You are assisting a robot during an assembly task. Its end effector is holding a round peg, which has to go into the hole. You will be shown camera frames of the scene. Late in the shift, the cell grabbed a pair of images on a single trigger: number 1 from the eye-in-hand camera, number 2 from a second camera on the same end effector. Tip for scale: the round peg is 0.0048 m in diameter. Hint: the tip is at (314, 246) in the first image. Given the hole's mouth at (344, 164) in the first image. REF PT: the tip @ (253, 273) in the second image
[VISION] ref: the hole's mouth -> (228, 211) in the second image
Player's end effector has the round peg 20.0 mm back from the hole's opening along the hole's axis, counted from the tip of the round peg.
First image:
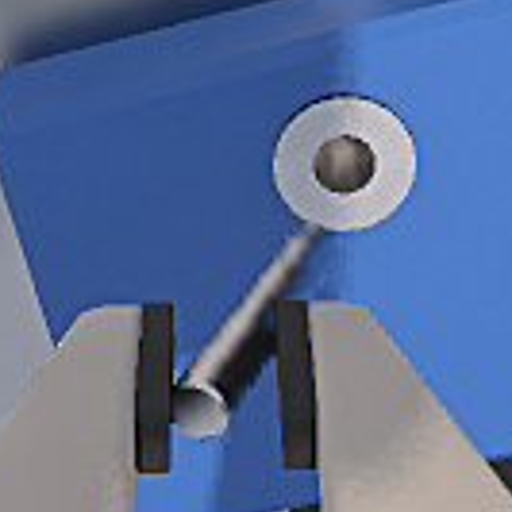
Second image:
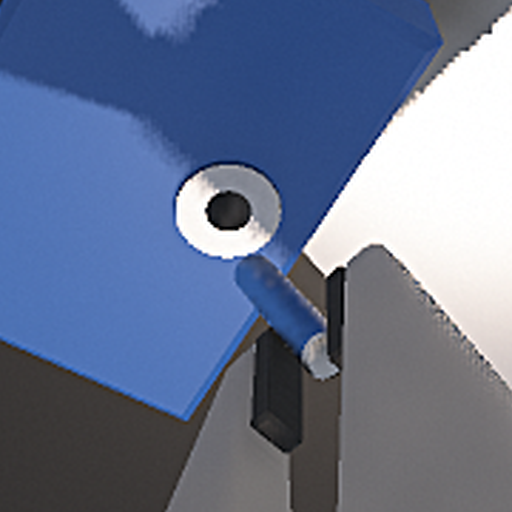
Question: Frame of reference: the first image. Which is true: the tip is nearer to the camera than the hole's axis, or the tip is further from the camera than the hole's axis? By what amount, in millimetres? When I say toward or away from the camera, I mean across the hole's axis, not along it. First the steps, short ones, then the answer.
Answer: The first image: tip at (314, 246), hole at (344, 164)
The second image: tip at (253, 273), hole at (228, 211)
Let g be the gap along the axis, d the offset away from the first image's camera, and s the offset to the right in the first image
s ≈ -4.0 mm
In the first image it looks 6.5 mm out along the axis: 0.37 g + 0.93 d + 0.03 s = 6.5
In the second image it looks 7.2 mm out along the axis: 0.48 g - 0.49 d + 0.73 s = 7.2
Solving: g = 20.2 mm, d = -0.9 mm
Final answer: 0.9 mm nearer
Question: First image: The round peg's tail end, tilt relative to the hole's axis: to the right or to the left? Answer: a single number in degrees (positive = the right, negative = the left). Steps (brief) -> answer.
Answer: Tip at (314, 246)
20 mm back along its center line: (238, 352)
If it were straight, that would be at (328, 355)
The difference has a component of 89.0 px to the left
At about 13.13 px/mm, that's 89.0 / 13.13 = 6.8 mm
Its tail end leans asin(6.8 / 20) = 20° that way, so its tip points to the right
Final answer: -20
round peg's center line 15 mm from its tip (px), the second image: (287, 311)
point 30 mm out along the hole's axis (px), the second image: (226, 341)
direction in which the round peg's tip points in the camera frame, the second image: [-0.30, -0.16, 0.94]
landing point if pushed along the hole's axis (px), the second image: (251, 193)
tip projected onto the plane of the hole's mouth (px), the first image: (303, 162)
